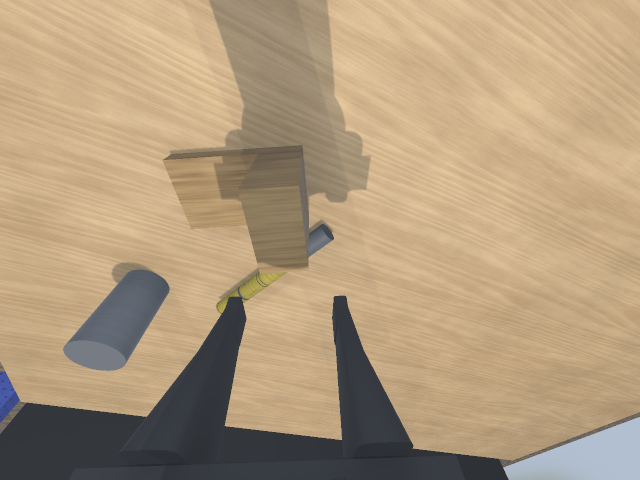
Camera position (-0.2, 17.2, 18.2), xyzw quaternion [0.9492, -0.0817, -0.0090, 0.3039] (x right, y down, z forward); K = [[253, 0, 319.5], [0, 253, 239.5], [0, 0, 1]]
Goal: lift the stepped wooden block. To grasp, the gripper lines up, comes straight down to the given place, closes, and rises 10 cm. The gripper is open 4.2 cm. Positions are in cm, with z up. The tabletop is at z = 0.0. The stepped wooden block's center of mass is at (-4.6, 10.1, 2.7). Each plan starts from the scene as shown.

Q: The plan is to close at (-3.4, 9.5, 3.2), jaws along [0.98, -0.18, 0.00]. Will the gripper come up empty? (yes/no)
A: no

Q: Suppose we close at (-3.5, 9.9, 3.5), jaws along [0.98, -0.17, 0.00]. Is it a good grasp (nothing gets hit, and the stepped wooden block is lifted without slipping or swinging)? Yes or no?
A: Yes

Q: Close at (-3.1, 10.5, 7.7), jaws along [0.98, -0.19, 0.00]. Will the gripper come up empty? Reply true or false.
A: true
